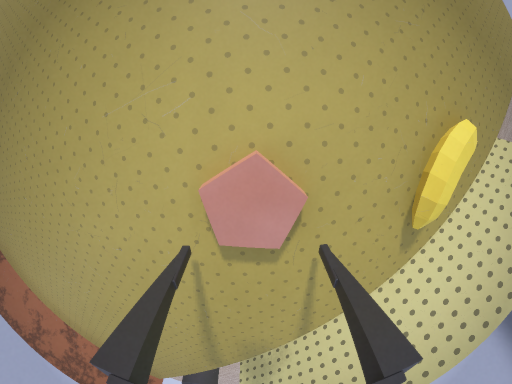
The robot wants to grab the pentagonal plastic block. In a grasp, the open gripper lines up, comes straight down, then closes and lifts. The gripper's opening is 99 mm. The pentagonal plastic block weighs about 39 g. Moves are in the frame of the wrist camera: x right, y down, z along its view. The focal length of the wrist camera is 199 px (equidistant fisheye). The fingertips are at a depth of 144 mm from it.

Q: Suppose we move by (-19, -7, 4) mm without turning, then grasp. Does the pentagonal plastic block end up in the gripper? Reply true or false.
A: false
